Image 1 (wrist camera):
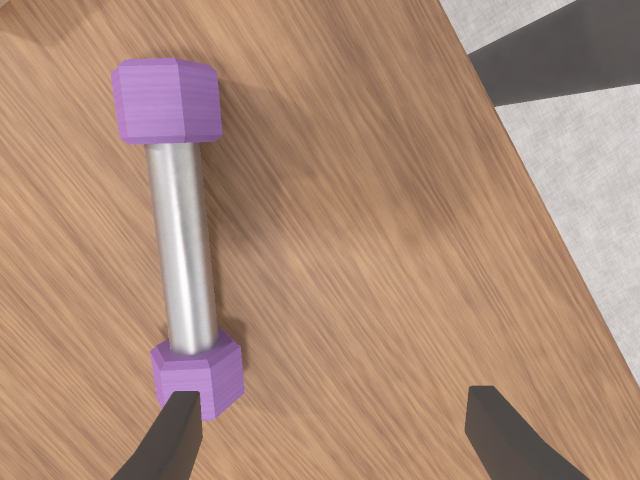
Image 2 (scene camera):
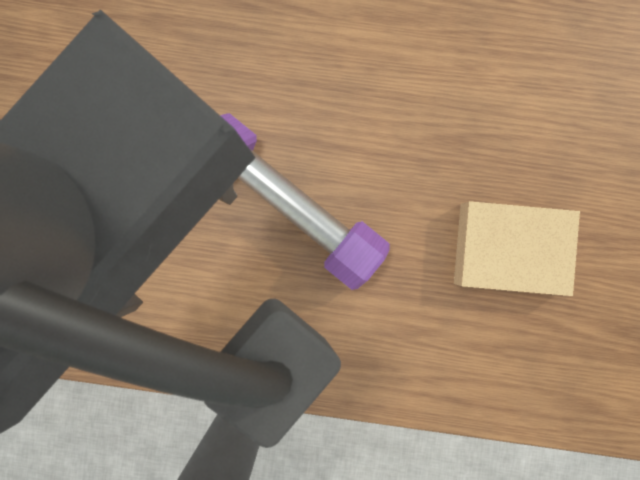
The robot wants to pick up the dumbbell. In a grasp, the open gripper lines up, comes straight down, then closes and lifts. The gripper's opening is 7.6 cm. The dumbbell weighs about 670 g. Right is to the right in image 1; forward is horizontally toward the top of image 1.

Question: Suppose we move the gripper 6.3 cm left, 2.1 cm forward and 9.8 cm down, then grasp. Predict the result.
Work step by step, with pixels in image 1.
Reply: Open fingertips: (115, 253) and (270, 252)
Their height above the table: 1.6 cm
Way in: clear.
The fingers overlap it by 1.6 cm from their tips.
Width at the pads: 2.4 cm
Once gripped, the pads press on it head-on.
Weight: about 670 g
Center of mass: (184, 249), 0.3 cm horizontally from the middle of where it's gripped
The pads can hold that.
Answer: It's held firmly, and lifts cleanly.

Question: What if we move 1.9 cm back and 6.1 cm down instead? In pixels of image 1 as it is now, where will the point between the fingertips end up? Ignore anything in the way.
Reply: (324, 362)

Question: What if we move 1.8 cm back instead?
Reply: (335, 467)
